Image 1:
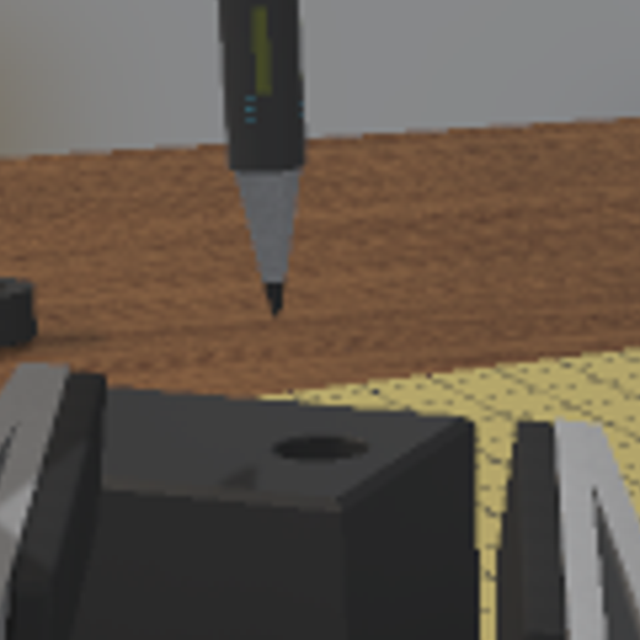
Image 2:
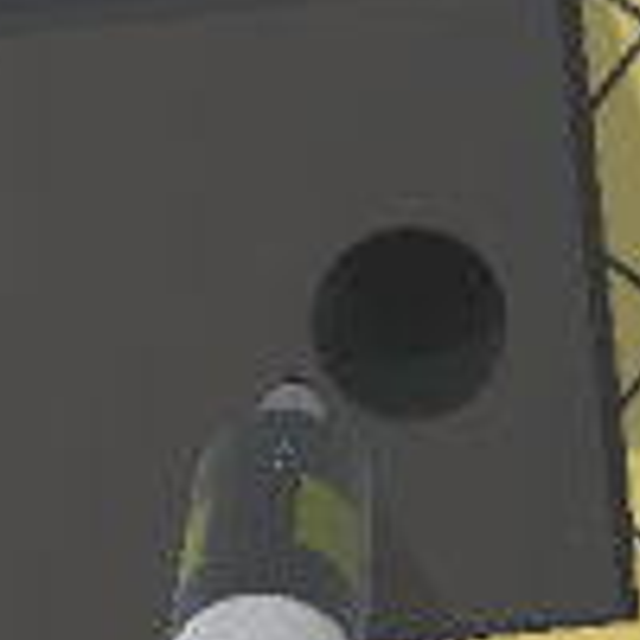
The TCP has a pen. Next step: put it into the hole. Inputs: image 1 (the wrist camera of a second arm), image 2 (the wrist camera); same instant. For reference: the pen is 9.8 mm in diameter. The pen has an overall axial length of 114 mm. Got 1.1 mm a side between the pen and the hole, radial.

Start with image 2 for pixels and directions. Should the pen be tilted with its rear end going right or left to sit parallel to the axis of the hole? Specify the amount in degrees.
left, 0.9 deg
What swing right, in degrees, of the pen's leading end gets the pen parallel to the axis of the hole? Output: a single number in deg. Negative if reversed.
0.9
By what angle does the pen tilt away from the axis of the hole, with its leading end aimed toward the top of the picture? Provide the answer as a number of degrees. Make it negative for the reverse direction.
3.2
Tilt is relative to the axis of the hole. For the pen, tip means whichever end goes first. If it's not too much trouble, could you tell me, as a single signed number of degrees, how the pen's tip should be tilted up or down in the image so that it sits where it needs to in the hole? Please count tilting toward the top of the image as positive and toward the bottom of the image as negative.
-3.2°
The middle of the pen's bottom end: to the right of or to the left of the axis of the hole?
left
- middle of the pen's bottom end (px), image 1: (276, 317)
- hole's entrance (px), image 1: (321, 447)
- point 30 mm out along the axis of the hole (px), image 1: (313, 211)
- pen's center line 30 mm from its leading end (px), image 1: (262, 80)
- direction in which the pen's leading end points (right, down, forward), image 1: [0.03, 0.94, 0.33]
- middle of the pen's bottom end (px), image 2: (295, 381)
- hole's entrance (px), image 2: (412, 326)
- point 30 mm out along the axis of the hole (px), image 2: (399, 461)
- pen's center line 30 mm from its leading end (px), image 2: (276, 562)
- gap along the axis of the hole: 16.0 mm
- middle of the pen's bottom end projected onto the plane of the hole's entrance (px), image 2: (308, 313)
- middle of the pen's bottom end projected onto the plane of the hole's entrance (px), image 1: (280, 440)
